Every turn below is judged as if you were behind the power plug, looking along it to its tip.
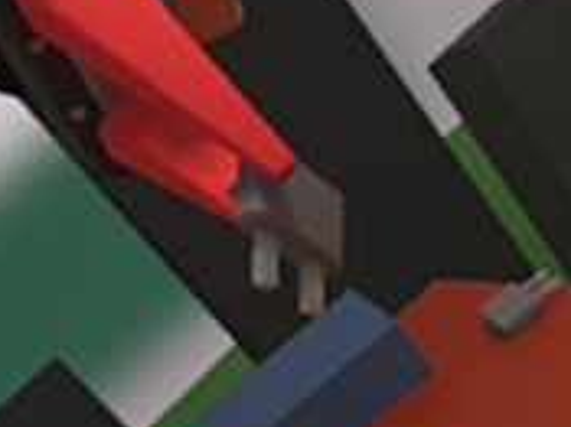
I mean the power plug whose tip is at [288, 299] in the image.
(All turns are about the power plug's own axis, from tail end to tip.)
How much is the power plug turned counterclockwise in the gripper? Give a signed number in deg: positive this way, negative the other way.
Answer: -29

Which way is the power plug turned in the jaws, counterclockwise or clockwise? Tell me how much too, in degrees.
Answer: clockwise, 29 degrees
